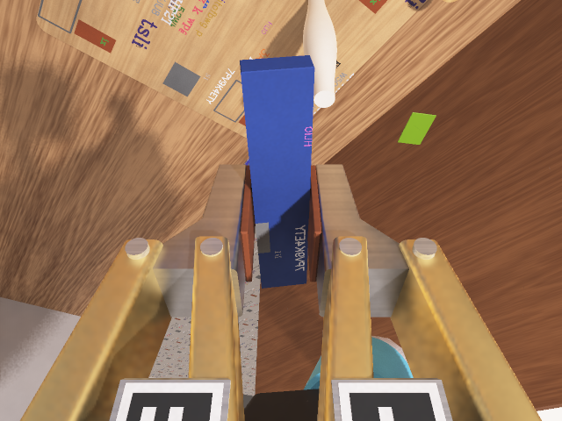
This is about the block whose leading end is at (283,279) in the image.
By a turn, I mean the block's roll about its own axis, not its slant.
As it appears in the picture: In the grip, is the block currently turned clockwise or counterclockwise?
Counterclockwise
